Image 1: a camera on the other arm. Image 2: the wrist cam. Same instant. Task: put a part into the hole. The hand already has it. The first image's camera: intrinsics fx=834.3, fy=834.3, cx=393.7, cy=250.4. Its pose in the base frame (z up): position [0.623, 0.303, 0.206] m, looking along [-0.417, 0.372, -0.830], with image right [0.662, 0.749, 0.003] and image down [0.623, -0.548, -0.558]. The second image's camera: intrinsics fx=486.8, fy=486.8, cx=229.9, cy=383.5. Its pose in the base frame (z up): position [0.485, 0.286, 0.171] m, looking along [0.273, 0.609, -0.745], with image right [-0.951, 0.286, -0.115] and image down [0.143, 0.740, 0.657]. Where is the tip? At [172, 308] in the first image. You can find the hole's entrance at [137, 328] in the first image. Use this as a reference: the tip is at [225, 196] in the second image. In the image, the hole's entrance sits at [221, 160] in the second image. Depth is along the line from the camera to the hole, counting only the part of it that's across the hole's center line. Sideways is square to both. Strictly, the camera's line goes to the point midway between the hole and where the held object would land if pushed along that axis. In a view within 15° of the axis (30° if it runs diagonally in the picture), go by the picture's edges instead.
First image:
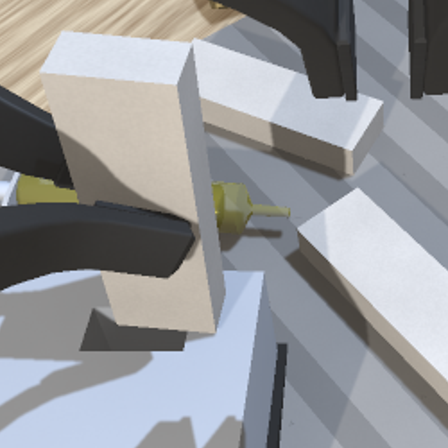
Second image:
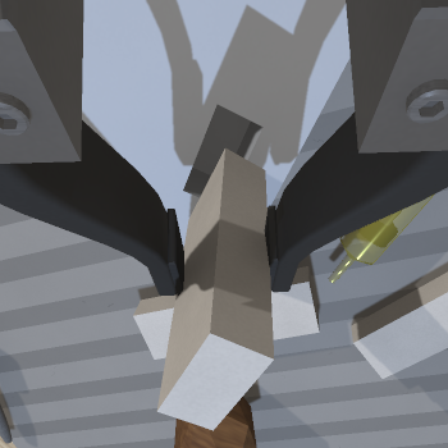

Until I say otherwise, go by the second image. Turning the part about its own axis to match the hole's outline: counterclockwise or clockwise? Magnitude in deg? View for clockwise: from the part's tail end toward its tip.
counterclockwise, 3°
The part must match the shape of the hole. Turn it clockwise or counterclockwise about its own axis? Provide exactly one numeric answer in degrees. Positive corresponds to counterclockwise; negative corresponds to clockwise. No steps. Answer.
3
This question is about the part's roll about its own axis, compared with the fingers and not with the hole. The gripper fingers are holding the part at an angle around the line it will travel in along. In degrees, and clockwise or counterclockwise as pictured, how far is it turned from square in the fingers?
29 degrees, clockwise
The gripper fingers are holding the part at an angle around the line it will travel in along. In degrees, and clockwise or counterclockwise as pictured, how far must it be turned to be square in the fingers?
29 degrees, counterclockwise
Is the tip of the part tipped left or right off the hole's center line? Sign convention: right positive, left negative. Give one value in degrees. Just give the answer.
3
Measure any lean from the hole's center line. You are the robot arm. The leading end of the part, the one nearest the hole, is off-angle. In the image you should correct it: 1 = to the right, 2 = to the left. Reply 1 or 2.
2
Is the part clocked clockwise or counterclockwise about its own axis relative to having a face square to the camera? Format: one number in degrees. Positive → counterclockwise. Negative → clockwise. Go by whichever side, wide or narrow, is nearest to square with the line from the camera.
-24
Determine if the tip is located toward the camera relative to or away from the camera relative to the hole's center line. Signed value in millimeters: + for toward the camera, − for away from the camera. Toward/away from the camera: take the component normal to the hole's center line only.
-8.9
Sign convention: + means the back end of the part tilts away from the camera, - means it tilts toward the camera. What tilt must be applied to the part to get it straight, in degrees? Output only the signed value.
-3
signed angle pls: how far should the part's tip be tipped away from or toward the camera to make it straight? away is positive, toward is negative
+3°
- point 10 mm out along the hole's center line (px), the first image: [127, 301]
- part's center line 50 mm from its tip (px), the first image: [137, 148]
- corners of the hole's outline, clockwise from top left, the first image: [93, 307], [192, 307], [183, 351], [79, 350]
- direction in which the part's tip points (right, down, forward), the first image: [-0.07, 0.66, 0.75]
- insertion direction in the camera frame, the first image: [0.00, 0.68, 0.73]
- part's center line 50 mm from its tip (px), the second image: [217, 312]
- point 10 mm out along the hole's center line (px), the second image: [221, 175]
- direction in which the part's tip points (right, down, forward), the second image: [0.03, -0.74, 0.67]
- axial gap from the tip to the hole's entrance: 1.8 mm
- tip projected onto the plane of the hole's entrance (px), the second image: [225, 193]
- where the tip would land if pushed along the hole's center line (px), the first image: [173, 313]
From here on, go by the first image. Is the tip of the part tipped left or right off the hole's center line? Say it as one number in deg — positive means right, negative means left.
-3
